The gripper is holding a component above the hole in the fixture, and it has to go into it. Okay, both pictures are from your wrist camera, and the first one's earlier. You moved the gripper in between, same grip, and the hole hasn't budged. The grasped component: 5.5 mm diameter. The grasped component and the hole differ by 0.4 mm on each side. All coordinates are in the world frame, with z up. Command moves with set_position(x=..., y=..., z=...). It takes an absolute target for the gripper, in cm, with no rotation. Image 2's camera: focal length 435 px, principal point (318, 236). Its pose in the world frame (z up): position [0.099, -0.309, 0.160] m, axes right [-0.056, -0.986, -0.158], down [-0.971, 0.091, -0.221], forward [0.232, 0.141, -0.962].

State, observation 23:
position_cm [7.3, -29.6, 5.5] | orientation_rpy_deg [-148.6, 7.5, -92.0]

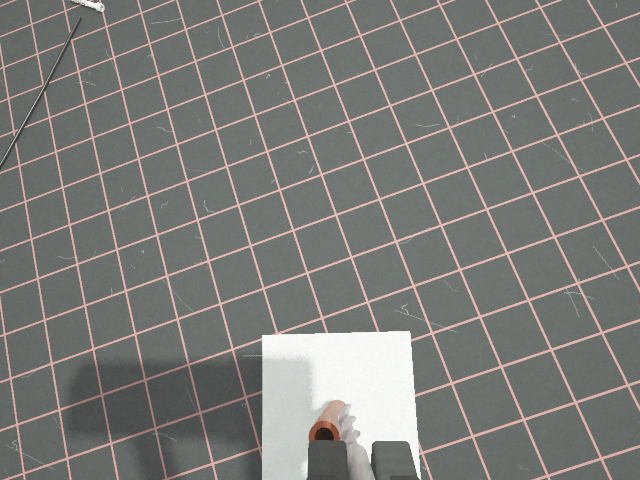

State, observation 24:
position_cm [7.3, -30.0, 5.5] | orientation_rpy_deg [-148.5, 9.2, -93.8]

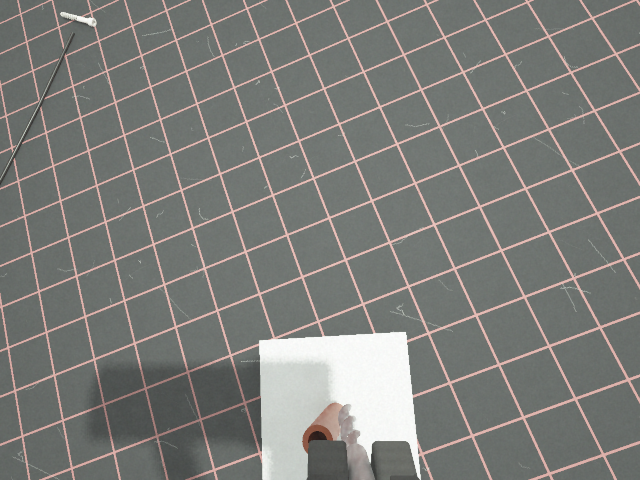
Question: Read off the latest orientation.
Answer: [-148.5, 9.2, -93.8]

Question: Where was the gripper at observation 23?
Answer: [7.3, -29.6, 5.5]

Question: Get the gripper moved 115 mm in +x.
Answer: set_position(x=18.8, y=-30.0, z=5.5)
